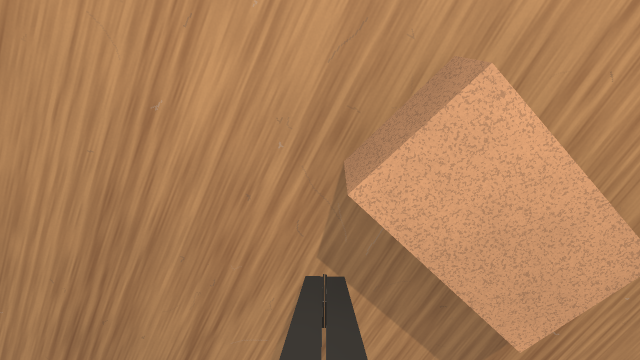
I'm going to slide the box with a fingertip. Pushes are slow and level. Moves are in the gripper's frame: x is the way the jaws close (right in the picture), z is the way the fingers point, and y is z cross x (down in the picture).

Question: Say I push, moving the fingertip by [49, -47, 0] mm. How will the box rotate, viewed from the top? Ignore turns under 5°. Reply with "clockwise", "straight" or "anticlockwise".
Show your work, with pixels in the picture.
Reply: The push goes from [324, 286] to [461, 182].
In the picture, it goes mostly right.
The center of mass is at [488, 208]. Projected to the push's height, it's at [478, 197].
The push's line passes above the center of mass.
Pushing right, above the center of mass, turns it clockwise.
Answer: clockwise
